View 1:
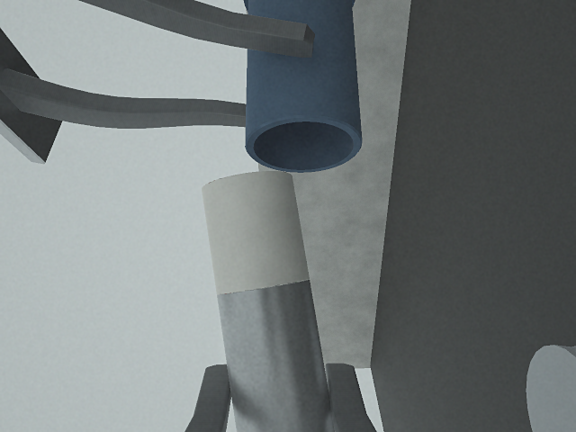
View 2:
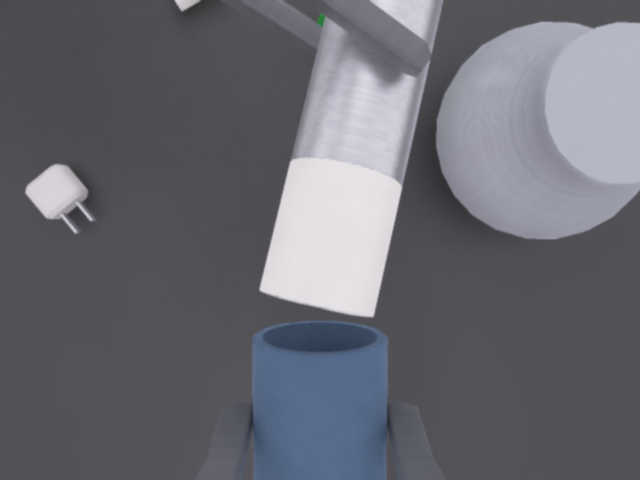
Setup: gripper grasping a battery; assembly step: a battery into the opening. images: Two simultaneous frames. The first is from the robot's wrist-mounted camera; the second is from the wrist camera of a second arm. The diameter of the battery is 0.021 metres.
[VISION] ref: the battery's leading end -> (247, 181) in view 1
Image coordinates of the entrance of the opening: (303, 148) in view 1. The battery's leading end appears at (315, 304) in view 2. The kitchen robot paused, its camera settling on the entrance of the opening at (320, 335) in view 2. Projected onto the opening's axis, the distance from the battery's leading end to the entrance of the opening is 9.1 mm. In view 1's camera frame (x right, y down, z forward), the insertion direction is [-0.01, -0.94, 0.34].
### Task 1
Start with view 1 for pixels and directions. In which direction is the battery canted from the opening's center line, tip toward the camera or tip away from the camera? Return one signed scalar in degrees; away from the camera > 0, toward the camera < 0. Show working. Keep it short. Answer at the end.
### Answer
If it were straight, the battery would be seen about 66° from end-on
It's seen about 78° from end-on
Its back end leans 78 - 66 = 12° away from the camera, so its tip points toward the camera
Final answer: -12
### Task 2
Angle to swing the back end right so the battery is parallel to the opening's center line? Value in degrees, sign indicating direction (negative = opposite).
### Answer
-9
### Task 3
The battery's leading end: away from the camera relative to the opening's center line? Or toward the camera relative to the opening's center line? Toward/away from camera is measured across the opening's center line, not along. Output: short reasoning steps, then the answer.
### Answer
View 1: tip at (247, 181), opening at (303, 148)
View 2: tip at (315, 304), opening at (320, 335)
Let g be the gap along the axis, d the offset away from view 1's camera, and s the offset to the right in view 1
s ≈ -13.2 mm
In view 1 it looks 7.3 mm out along the axis: 0.88 g + 0.47 d + 0.03 s = 7.3
In view 2 it looks -0.7 mm across the axis (right is positive): 1.0 d + 0.01 s = -0.7
Solving: g = 9.0 mm, d = -0.6 mm
Final answer: Toward
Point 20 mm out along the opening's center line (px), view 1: (305, 227)
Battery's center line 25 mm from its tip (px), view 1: (264, 290)
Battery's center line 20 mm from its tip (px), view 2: (340, 198)
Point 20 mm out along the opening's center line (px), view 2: (320, 239)
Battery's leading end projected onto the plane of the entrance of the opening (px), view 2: (315, 354)
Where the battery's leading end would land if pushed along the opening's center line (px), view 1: (247, 146)
